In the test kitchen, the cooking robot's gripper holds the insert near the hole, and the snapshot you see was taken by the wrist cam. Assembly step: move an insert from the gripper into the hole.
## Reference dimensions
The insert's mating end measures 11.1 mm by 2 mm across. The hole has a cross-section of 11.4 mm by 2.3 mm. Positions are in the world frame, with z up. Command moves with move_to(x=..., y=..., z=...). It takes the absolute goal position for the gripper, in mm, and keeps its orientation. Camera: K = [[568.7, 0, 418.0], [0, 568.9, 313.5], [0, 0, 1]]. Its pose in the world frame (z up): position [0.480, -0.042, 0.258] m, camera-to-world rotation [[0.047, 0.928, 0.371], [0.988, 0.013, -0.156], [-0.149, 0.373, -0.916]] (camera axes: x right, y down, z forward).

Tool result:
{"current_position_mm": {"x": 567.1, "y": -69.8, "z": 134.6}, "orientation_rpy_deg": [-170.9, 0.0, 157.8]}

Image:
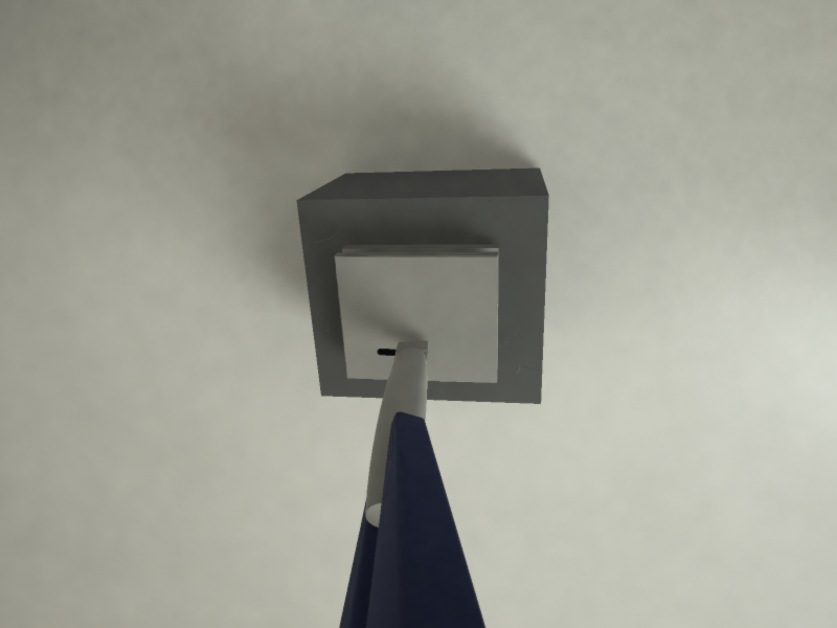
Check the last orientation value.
[-170.9, 0.0, 157.8]
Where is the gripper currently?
{"x": 567.1, "y": -69.8, "z": 134.6}
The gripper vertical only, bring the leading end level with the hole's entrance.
move_to(x=567.1, y=-69.8, z=132.6)
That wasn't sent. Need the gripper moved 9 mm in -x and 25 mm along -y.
move_to(x=558.1, y=-94.8, z=134.6)
